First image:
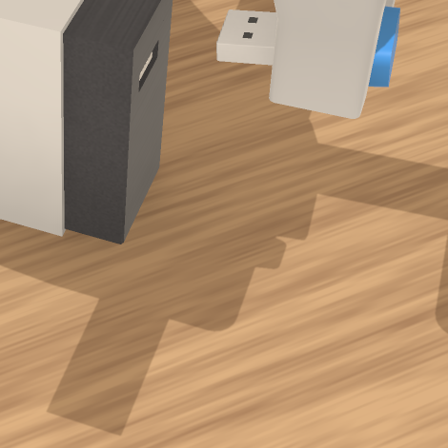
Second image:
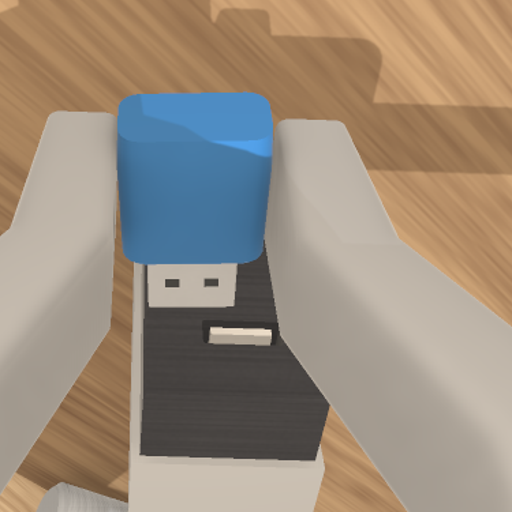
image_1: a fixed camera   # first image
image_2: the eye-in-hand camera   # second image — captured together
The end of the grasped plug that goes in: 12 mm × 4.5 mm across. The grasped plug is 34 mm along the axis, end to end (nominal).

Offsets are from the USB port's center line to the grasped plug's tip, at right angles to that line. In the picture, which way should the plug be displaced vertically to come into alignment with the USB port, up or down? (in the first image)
Down
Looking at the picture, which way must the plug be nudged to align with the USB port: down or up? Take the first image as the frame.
Down
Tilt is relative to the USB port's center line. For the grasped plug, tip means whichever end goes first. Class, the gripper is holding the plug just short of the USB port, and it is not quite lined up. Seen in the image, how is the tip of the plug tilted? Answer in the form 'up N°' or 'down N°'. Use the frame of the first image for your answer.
down 8.3°
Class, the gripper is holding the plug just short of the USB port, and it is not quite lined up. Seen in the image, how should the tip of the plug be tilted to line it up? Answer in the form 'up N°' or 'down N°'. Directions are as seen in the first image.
up 8.3°
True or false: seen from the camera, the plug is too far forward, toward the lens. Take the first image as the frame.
False
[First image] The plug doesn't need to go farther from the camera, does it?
No, it doesn't.
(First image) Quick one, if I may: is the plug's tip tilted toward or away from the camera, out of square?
Away
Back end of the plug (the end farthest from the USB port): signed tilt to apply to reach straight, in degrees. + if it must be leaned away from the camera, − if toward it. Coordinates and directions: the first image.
1.9°
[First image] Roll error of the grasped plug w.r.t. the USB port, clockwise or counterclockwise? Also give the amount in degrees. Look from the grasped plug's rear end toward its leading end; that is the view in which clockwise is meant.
0.0°
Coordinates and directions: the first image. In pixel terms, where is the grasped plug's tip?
(222, 34)
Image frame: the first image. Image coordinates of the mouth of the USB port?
(148, 65)
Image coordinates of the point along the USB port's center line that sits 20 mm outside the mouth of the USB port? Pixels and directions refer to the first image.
(244, 88)
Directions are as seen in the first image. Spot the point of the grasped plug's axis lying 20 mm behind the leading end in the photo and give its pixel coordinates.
(322, 42)
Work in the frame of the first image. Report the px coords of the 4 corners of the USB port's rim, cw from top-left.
(158, 38), (157, 57), (138, 93), (139, 74)
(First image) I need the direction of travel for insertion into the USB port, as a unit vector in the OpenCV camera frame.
[-0.93, -0.26, 0.27]
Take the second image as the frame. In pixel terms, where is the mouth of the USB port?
(242, 332)
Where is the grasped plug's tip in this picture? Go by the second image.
(190, 295)
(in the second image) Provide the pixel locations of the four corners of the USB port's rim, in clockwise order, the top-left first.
(201, 319), (279, 322), (283, 345), (203, 343)
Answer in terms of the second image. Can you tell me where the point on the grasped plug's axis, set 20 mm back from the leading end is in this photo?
(192, 198)
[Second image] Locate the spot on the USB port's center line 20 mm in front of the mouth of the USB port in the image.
(257, 235)
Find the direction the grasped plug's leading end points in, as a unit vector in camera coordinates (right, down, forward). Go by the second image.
[0.03, 0.73, 0.68]
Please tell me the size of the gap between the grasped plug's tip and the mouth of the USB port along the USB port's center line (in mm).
12.5 mm
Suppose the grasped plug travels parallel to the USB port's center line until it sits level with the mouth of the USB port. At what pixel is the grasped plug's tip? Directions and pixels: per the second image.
(184, 354)
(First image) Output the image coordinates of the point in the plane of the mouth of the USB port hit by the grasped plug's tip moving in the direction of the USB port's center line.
(163, 21)
